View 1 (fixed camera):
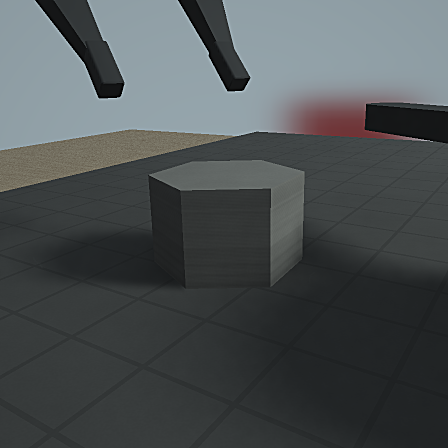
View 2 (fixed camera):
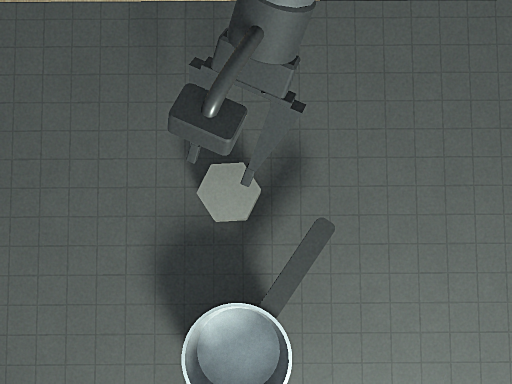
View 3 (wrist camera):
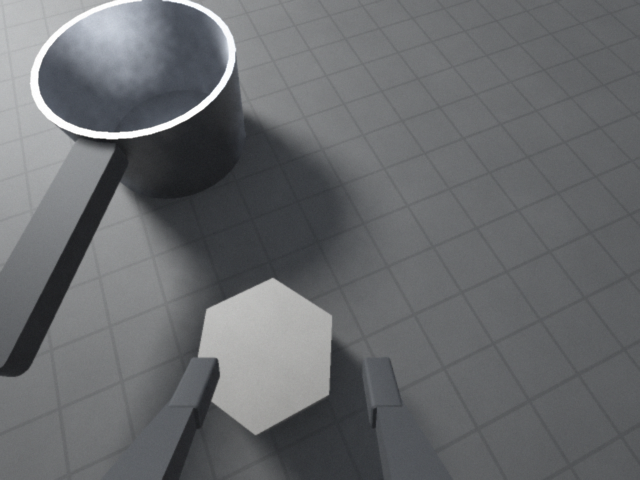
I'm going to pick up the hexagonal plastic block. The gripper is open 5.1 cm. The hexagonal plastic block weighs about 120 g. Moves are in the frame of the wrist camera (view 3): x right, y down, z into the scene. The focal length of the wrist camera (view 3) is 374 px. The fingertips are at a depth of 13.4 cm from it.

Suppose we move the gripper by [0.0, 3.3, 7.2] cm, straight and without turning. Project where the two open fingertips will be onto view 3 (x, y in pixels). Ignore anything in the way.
[254, 383] and [347, 382]

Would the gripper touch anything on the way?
Yes.

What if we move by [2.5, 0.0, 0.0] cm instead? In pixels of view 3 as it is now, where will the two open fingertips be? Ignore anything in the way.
[289, 367] and [432, 367]

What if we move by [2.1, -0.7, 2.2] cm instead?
[284, 333] and [406, 333]

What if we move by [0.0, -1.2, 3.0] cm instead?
[238, 315] and [354, 315]

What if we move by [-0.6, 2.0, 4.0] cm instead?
[229, 380] and [339, 380]
